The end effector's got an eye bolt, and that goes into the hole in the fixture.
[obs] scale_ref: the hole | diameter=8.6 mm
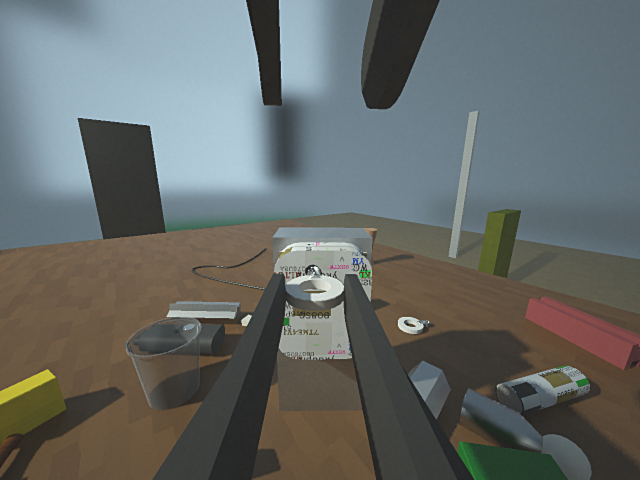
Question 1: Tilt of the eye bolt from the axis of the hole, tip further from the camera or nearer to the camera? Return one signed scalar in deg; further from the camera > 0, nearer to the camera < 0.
0

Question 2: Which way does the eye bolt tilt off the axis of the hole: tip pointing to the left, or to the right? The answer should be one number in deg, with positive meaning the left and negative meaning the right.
0

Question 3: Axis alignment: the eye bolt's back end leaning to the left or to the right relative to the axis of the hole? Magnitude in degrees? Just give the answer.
0°
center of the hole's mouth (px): [312, 271]
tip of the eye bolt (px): [314, 273]
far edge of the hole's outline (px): [312, 278]
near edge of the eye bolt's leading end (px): [314, 266]
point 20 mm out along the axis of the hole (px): [312, 287]
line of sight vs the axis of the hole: 22°
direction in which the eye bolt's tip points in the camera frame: [-0.02, -0.25, 0.97]
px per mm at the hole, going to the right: 1.8
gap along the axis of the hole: 3.5 mm
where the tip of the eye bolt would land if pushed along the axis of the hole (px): [314, 270]
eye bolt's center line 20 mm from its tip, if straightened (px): [314, 289]
